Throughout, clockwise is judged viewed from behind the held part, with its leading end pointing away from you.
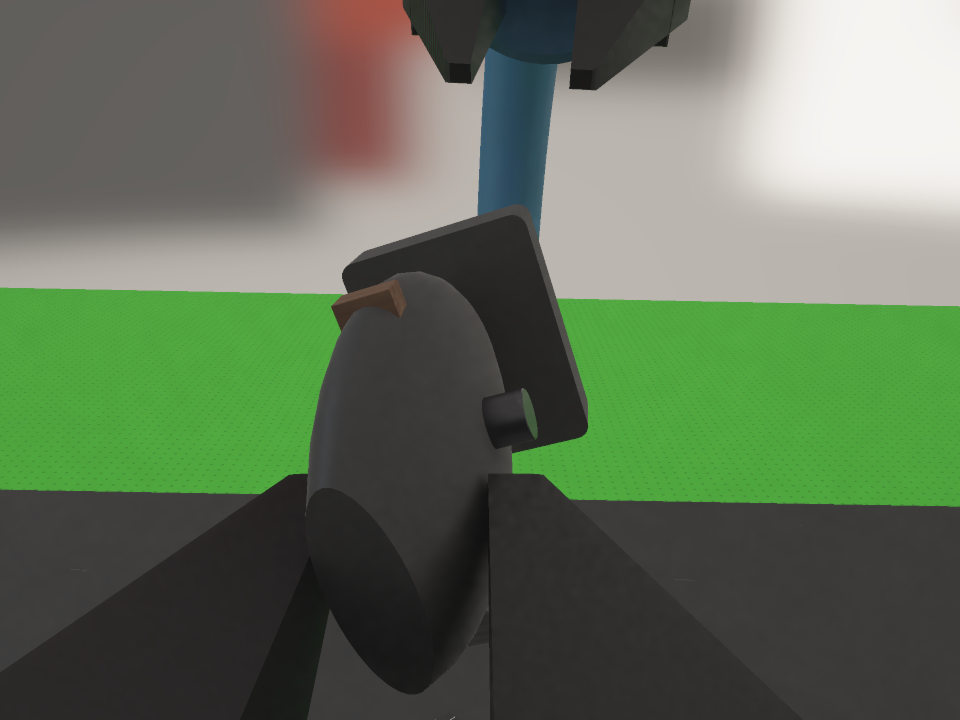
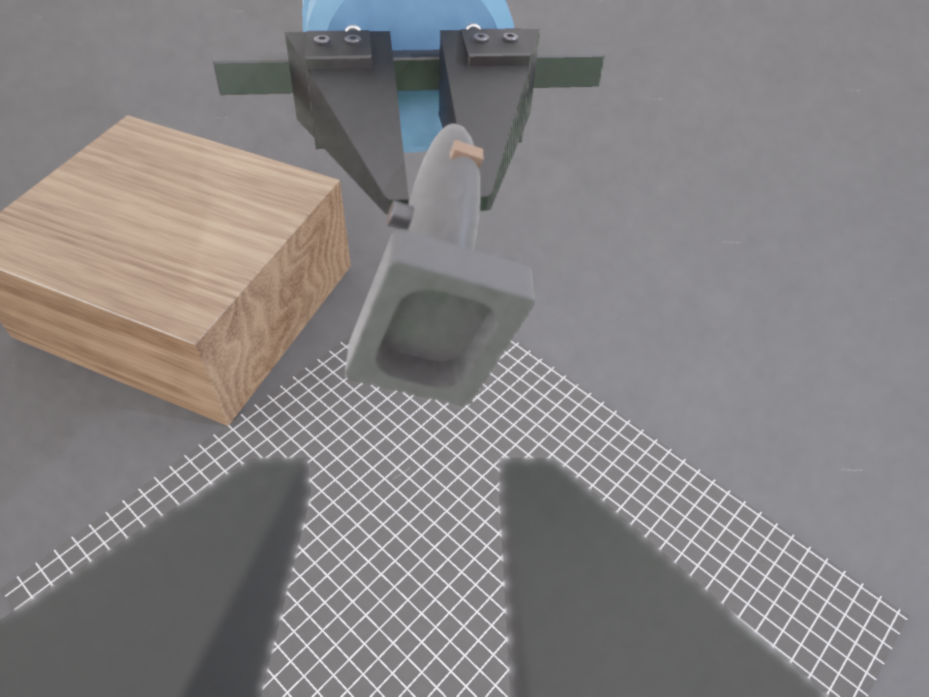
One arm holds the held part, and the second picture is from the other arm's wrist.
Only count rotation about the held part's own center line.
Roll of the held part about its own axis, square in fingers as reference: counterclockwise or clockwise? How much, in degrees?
18 degrees counterclockwise

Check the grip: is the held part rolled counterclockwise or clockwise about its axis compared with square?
counterclockwise
